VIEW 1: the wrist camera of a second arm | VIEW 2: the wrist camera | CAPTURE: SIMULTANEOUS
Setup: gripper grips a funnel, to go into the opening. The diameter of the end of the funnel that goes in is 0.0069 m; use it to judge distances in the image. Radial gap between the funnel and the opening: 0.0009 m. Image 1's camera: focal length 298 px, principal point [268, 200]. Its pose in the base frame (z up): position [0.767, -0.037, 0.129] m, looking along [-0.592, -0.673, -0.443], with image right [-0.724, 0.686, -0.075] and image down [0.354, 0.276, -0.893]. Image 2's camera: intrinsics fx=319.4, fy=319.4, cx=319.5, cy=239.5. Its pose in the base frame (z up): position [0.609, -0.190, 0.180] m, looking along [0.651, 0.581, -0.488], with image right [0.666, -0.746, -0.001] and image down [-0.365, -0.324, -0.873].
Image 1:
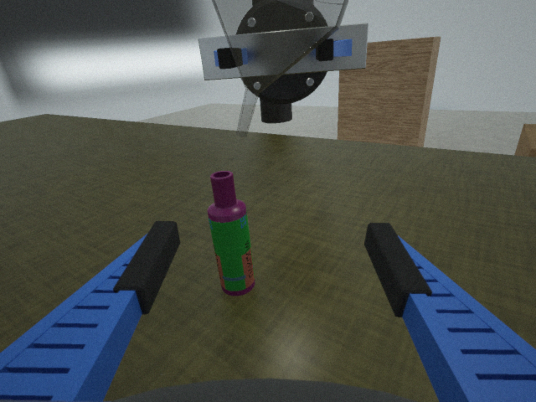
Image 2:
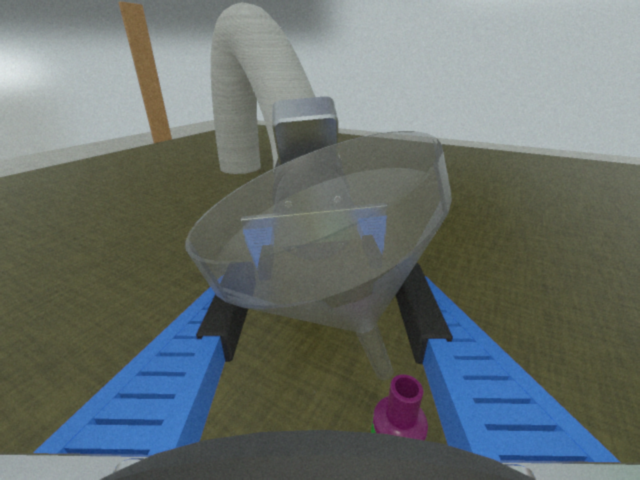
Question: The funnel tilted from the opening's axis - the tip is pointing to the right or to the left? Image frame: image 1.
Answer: left

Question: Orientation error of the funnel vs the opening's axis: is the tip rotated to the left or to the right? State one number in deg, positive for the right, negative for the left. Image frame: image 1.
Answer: -20.0

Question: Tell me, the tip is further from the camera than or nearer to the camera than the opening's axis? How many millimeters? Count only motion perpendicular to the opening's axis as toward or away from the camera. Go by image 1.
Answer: 5.0 mm further

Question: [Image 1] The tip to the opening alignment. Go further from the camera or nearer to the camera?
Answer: nearer

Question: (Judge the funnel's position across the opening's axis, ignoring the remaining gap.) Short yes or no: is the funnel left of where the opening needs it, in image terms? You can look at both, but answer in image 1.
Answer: No

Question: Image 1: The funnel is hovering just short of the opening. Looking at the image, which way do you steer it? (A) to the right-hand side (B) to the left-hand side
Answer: B

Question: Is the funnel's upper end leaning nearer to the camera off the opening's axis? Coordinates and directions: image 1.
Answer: yes

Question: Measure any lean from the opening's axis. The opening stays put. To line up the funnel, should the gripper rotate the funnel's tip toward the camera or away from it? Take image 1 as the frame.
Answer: Rotate the tip 5.5° toward the camera.
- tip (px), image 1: [241, 135]
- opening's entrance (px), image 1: [221, 174]
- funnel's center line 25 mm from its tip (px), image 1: [253, 85]
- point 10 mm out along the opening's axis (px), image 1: [218, 156]
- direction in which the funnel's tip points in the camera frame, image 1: [-0.28, 0.84, 0.46]
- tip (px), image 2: [384, 372]
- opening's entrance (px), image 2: [406, 387]
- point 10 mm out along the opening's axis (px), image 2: [410, 369]
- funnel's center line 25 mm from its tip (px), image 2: [361, 317]
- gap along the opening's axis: 18.1 mm
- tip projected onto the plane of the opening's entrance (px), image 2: [379, 407]
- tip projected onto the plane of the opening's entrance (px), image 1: [245, 168]

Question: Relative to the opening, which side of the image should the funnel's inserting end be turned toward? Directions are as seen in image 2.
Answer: Left

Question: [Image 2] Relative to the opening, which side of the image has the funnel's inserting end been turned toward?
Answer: Right
